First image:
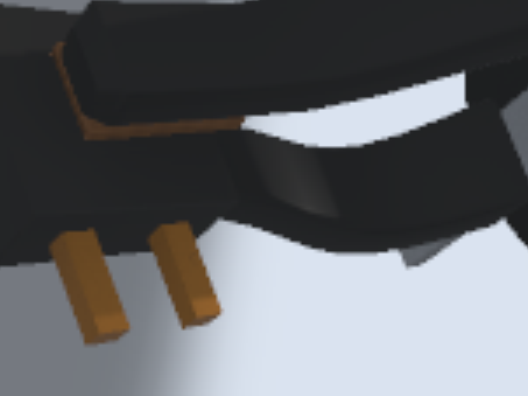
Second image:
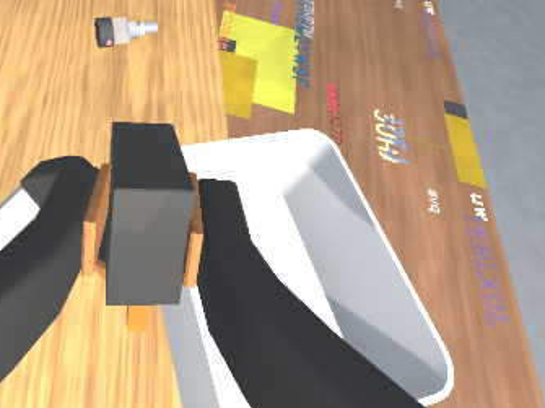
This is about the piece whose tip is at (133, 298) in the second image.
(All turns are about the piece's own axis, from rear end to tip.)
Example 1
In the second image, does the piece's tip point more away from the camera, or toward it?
Away
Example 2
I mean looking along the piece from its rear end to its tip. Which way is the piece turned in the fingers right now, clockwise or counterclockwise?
Counterclockwise
